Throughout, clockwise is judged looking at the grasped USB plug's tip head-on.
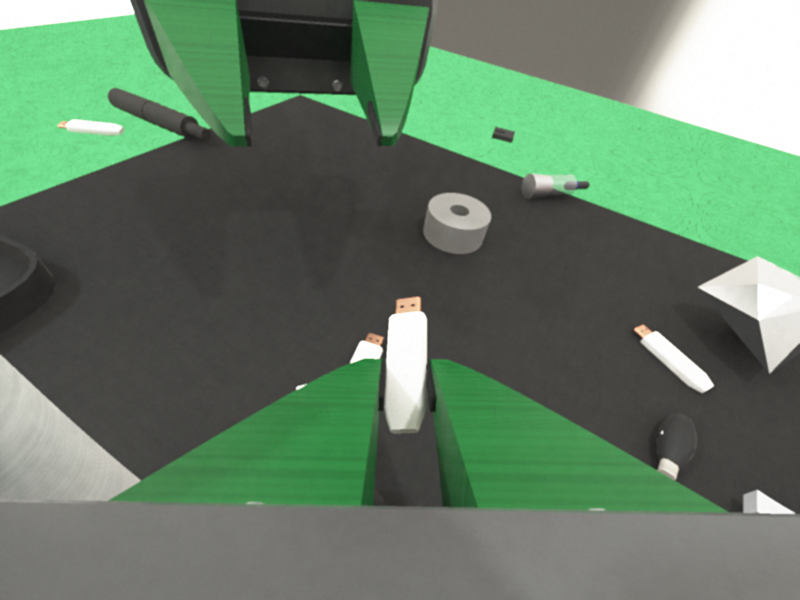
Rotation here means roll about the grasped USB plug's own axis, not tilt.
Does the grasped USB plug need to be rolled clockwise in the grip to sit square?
no
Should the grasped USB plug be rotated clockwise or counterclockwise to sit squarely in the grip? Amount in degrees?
counterclockwise, 17 deg
